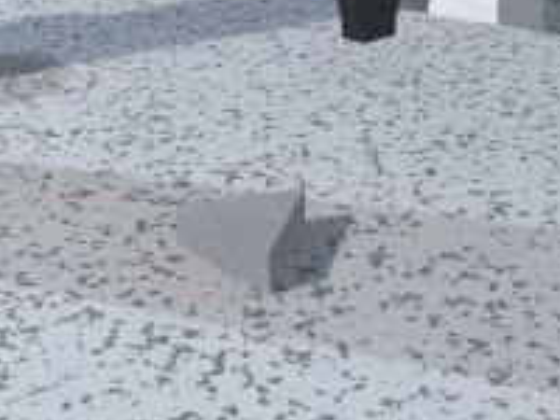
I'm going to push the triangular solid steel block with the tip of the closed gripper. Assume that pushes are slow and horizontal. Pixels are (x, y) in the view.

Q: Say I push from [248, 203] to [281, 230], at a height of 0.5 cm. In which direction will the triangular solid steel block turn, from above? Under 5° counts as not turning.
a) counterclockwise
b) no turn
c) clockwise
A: c
